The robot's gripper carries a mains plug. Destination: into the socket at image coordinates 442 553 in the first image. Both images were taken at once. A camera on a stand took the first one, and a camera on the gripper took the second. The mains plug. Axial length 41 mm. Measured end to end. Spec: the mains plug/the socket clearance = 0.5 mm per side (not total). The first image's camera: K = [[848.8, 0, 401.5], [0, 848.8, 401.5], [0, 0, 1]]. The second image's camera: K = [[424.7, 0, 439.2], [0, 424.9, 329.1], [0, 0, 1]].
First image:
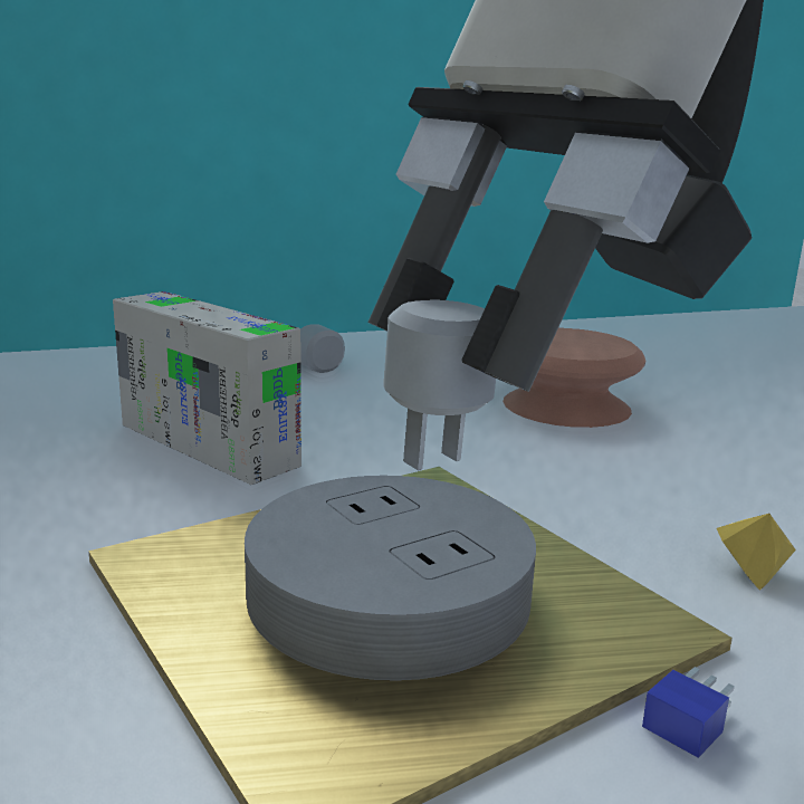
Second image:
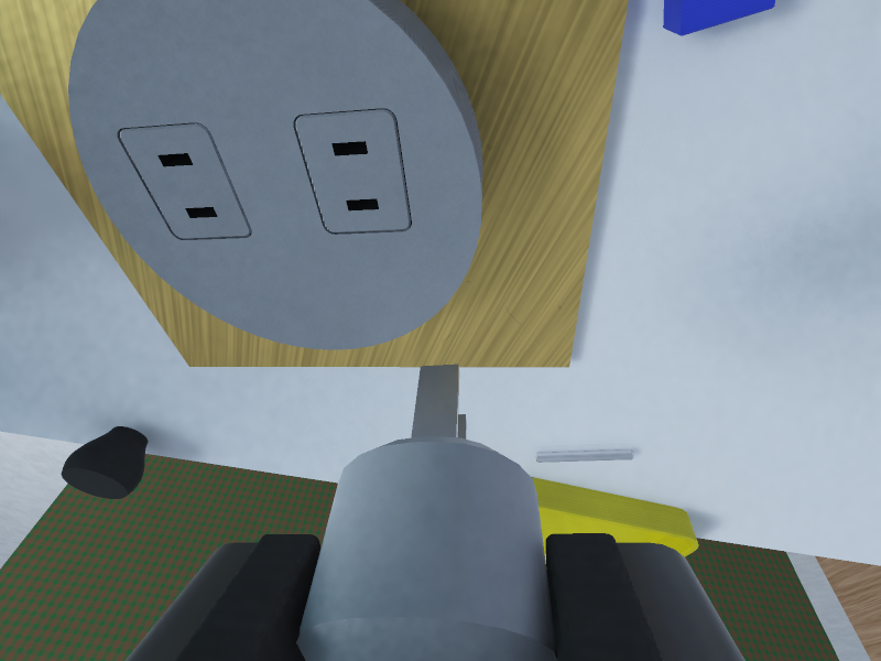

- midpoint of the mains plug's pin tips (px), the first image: (432, 461)
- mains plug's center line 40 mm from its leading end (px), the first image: (446, 312)
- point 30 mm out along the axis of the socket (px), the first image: (446, 464)
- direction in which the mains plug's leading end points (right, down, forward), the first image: [-0.08, 0.94, 0.33]
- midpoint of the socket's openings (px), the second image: (356, 178)
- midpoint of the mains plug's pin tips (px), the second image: (445, 392)
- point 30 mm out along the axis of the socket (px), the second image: (315, 248)
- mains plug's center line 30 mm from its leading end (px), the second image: (432, 581)
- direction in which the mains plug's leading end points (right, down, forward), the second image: [0.06, -0.64, 0.77]
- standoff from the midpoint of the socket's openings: 43 mm
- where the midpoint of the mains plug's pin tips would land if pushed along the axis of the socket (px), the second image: (458, 258)
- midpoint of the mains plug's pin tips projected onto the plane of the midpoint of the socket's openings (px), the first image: (425, 606)
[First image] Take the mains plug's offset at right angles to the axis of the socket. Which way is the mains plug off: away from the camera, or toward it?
toward
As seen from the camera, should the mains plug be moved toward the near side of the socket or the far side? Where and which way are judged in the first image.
far
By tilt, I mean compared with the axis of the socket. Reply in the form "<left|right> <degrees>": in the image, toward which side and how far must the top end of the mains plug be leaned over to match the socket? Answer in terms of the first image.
left 2
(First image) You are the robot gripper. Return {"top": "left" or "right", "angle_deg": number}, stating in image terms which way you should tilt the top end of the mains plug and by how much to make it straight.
{"top": "left", "angle_deg": 2}
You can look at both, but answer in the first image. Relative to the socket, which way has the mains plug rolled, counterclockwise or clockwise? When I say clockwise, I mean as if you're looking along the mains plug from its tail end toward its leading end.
counterclockwise
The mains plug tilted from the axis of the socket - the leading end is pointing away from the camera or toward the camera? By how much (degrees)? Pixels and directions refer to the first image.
0°
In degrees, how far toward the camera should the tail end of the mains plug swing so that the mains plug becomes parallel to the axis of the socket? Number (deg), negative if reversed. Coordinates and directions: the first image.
0
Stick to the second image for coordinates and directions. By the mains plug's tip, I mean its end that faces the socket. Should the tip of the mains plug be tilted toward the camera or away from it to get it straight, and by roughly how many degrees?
Toward the camera, 2°
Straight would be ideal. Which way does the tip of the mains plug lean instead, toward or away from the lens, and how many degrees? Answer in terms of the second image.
Away from the lens, 2°
